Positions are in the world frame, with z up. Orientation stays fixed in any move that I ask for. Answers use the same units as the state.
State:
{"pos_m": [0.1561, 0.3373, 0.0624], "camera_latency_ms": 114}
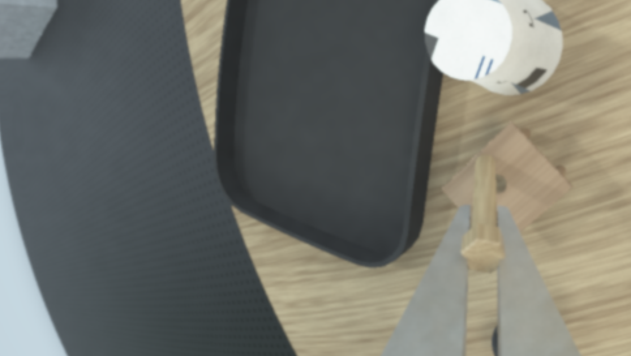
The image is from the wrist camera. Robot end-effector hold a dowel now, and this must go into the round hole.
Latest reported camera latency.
114 ms
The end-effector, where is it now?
[0.1561, 0.3373, 0.0624]
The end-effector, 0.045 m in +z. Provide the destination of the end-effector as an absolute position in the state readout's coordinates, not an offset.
[0.1561, 0.3373, 0.1074]
